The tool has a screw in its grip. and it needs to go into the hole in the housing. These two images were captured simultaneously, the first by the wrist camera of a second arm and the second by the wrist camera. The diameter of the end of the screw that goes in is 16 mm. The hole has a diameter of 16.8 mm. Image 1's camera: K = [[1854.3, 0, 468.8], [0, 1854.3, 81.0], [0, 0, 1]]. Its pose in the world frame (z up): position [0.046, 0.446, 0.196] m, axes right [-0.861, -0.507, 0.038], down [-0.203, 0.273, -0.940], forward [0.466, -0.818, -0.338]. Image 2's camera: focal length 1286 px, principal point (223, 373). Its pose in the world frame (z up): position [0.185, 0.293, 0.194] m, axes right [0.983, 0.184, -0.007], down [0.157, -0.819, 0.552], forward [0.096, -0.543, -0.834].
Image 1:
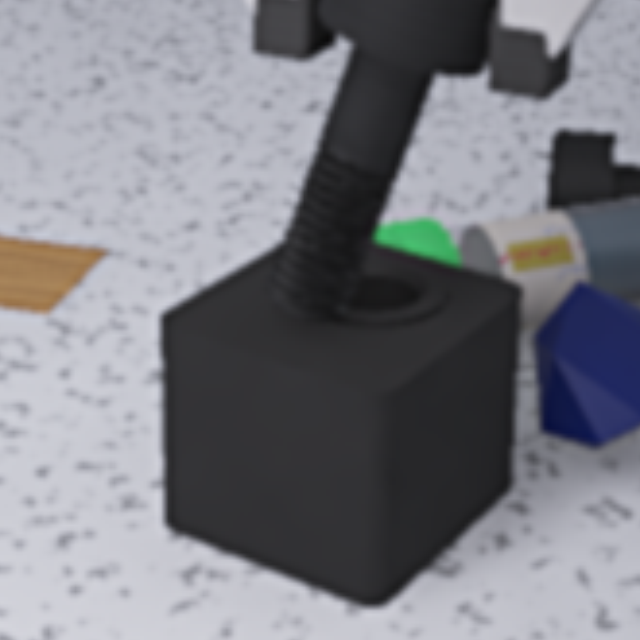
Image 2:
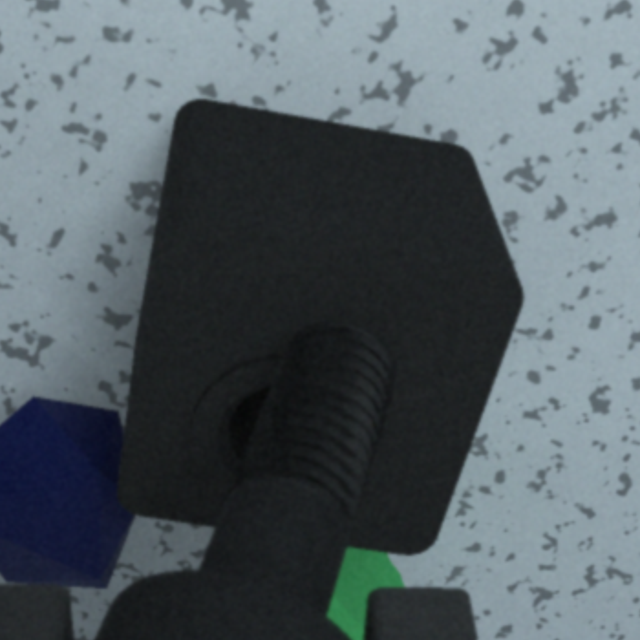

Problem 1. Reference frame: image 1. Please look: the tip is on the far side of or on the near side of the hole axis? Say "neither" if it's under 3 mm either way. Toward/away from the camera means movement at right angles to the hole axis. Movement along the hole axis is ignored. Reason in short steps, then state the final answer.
Image 1: tip at (306, 300), hole at (374, 286)
Image 2: tip at (341, 363), hole at (286, 439)
Let g be the gap along the axis, d the offset away from image 1's camera, and s the offset to the right in image 1
s ≈ -12.3 mm
In image 1 it looks -2.7 mm out along the axis: 0.9 g + 0.44 d + 0.01 s = -2.7
In image 2 it looks -9.9 mm out along the axis: 0.59 g + 0.76 d + 0.26 s = -9.9
Solving: g = 2.3 mm, d = -10.6 mm
Final answer: near side
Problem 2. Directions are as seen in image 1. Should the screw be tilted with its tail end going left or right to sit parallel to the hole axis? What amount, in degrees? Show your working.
Tip at (306, 300)
50 mm back along its center line: (398, 48)
If it were straight, that would be at (308, 34)
The difference has a component of 90.3 px right
At about 5.89 px/mm, that's 90.3 / 5.89 = 15.3 mm
Its tail end leans asin(15.3 / 50) = 18° that way, so its tip points left
Final answer: 18° left
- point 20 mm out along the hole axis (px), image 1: (376, 187)
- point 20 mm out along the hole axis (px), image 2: (291, 529)
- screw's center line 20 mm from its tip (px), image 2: (307, 463)
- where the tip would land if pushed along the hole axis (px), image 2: (340, 354)
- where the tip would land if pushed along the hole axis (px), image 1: (305, 312)
